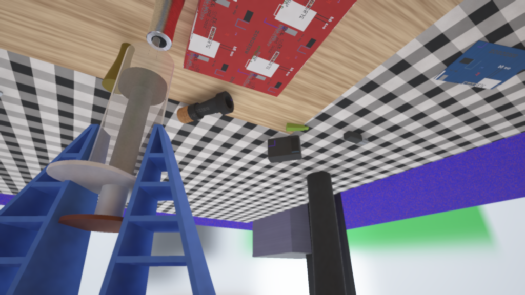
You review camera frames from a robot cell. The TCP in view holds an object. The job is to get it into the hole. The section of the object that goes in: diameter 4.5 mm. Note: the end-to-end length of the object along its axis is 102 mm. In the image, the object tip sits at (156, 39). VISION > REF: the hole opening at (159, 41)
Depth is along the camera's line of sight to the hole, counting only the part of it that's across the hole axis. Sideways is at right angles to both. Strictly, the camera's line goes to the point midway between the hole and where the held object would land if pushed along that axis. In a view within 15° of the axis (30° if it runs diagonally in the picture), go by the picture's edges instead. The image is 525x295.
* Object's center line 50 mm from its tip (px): (136, 112)
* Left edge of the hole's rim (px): (151, 38)
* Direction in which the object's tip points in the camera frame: [-0.01, -0.89, 0.46]
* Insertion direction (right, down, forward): [-0.01, -0.89, 0.46]
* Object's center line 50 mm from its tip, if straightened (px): (136, 112)
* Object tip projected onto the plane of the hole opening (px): (156, 39)
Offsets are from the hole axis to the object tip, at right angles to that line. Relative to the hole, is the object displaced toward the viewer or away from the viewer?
Toward the viewer
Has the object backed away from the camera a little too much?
No
